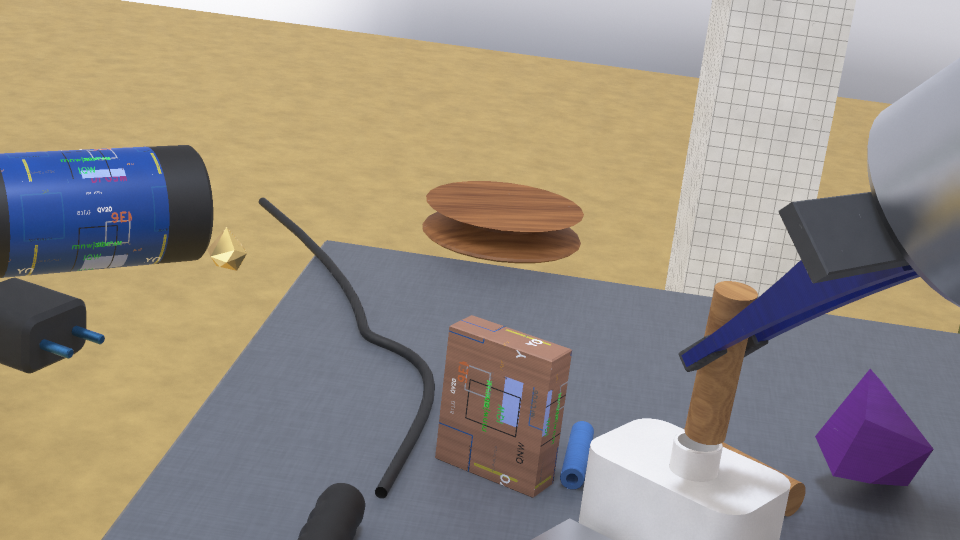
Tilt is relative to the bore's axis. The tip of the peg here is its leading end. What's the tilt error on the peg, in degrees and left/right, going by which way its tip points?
2° left

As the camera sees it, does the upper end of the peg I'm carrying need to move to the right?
No

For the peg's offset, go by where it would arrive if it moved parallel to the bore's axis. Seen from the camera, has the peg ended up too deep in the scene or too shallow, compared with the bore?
Too shallow

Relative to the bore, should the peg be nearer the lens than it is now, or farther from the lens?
Farther

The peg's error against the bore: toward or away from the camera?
Toward

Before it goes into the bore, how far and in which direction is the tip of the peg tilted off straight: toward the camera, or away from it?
5° away from the camera

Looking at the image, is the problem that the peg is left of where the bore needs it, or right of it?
It's right of it.
